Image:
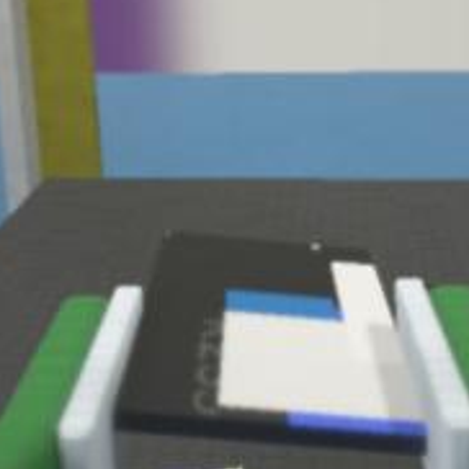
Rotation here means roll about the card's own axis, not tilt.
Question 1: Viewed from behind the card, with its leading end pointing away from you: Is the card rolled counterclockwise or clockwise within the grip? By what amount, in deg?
8 degrees clockwise

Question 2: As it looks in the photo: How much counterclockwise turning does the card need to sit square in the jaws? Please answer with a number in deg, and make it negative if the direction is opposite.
8
